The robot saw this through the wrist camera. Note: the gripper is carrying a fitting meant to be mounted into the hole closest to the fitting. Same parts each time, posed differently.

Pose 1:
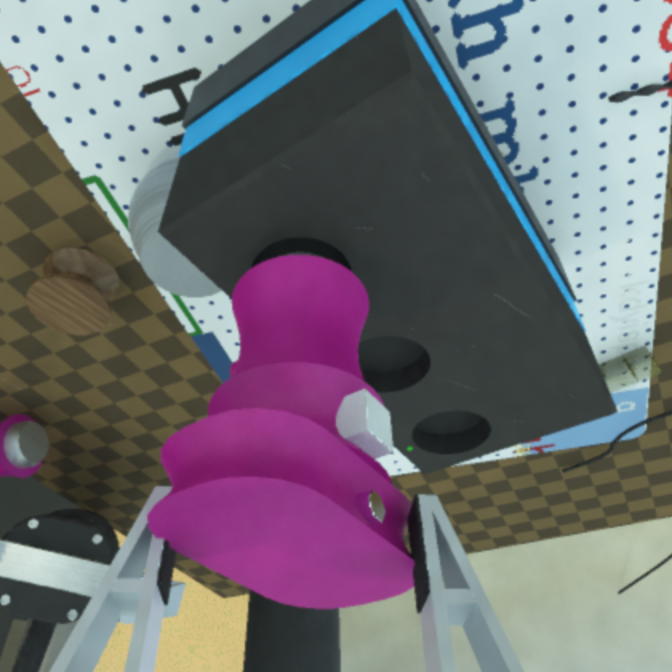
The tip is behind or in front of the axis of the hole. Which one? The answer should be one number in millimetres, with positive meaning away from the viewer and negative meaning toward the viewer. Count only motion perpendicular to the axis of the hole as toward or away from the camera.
0.0
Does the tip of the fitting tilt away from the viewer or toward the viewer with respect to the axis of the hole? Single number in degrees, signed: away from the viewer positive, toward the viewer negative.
0
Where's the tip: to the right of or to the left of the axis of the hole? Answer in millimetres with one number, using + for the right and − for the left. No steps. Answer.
0.0
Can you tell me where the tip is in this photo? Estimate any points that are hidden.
(300, 284)

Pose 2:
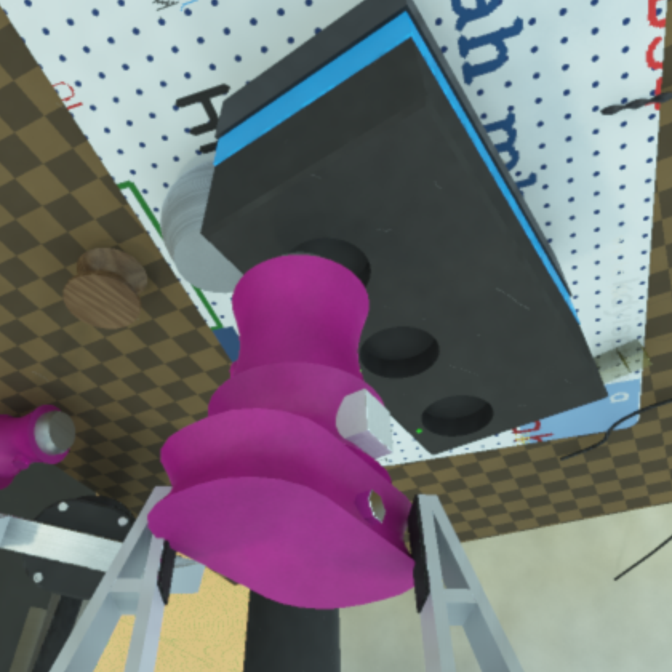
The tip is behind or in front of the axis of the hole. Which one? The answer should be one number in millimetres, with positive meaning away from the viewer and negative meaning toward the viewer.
-13.4
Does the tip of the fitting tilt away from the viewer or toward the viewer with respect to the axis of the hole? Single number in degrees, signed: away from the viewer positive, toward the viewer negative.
0
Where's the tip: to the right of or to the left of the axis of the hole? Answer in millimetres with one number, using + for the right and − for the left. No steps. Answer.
-7.0
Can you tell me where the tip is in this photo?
(300, 284)
